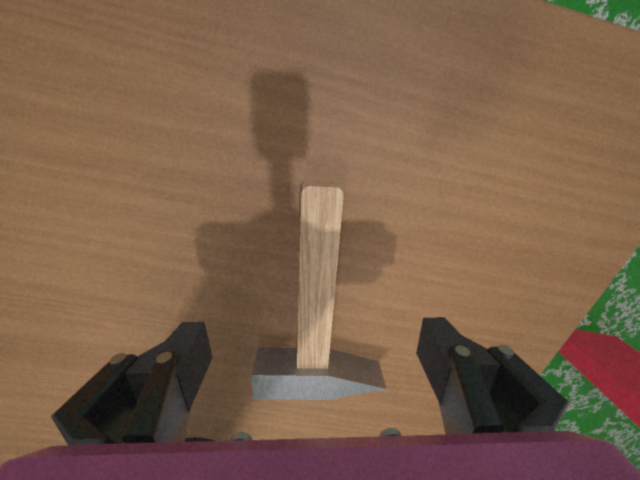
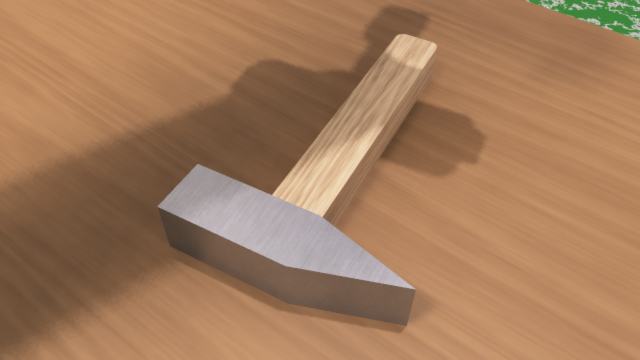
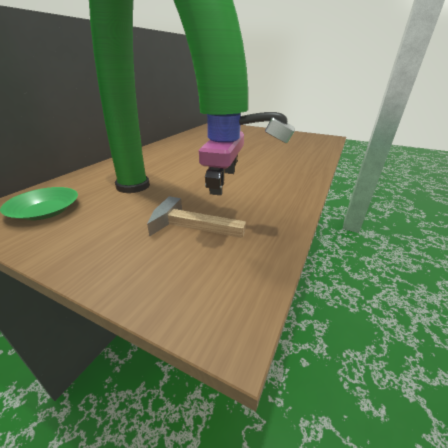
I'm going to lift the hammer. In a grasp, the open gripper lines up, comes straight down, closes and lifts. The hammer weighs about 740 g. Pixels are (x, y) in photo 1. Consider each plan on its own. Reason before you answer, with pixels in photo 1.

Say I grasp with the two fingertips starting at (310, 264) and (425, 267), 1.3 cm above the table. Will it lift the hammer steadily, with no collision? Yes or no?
Way in: a finger hits the hammer at (310, 258).
Answer: No

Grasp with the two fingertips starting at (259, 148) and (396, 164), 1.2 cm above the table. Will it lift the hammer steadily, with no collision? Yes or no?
Way in: clear.
Between the pads: nothing. They close 0.7 cm to the side of it.
Answer: No
